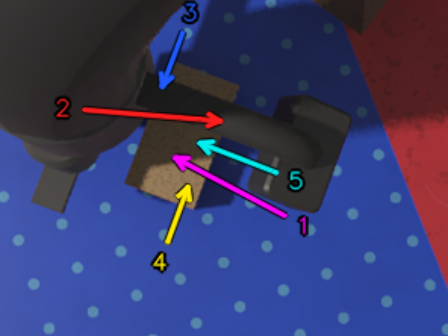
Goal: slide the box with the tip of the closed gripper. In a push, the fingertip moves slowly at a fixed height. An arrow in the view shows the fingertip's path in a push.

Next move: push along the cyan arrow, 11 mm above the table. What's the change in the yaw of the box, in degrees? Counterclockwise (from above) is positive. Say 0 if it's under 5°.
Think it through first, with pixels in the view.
The push goes from (276, 172) to (199, 142).
In the view, it goes mostly left.
The center of mass is at (182, 135).
The push's line passes through the center of mass.
Pushing left, through the center of mass, slides it with almost no turn.
Answer: 0
